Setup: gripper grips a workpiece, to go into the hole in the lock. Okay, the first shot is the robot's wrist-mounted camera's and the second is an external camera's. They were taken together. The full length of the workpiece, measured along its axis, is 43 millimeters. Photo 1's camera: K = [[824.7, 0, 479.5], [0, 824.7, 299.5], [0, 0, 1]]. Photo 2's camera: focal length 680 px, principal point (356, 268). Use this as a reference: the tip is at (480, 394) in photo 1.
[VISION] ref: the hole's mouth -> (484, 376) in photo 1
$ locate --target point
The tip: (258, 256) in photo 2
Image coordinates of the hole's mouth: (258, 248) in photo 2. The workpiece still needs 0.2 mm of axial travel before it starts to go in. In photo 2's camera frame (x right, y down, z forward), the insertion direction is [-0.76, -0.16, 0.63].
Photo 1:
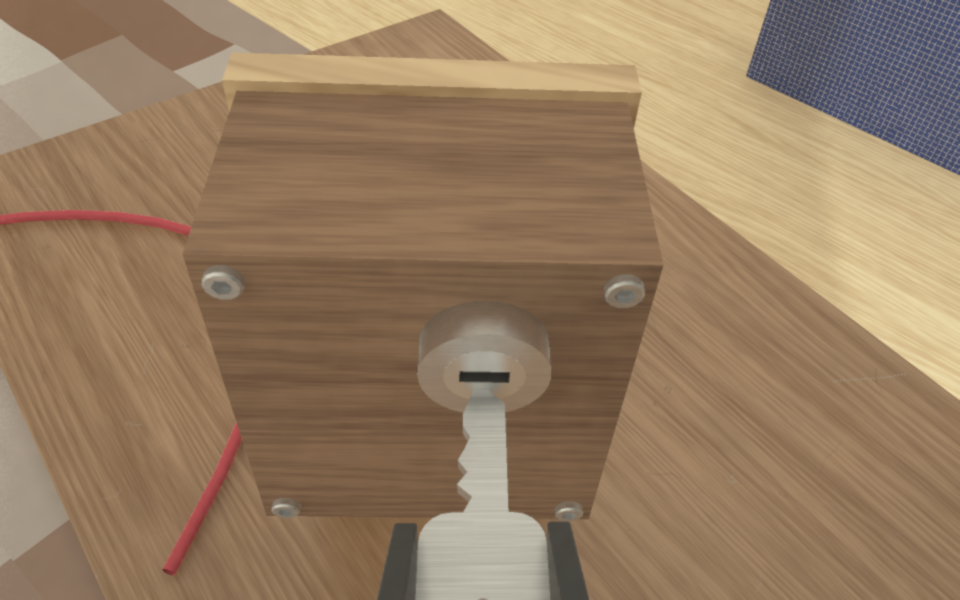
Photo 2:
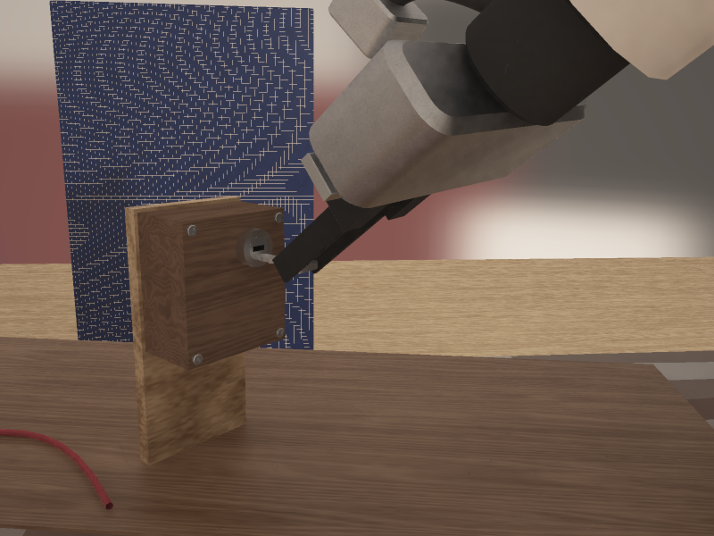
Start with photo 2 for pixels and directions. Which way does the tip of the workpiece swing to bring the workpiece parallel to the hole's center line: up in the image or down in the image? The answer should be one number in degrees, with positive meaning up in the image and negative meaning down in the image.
0

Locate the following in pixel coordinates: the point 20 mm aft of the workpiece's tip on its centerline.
(281, 261)

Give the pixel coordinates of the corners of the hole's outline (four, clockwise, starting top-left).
(252, 246), (263, 244), (264, 249), (253, 251)

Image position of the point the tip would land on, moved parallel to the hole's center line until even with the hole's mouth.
(258, 256)

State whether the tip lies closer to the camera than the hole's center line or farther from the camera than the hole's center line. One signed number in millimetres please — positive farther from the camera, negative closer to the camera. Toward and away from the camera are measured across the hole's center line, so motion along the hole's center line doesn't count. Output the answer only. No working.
1.1

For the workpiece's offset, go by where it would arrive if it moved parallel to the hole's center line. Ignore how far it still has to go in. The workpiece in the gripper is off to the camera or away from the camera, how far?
Away from the camera, 1.1 mm.

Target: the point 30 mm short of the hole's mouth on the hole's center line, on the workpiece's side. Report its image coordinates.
(293, 255)

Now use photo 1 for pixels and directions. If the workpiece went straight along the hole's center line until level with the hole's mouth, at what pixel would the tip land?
(480, 393)

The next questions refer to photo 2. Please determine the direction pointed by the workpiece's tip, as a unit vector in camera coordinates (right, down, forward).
[-0.76, -0.16, 0.63]

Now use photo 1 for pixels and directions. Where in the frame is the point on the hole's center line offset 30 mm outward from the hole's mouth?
(486, 540)

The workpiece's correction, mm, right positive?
0.7 mm
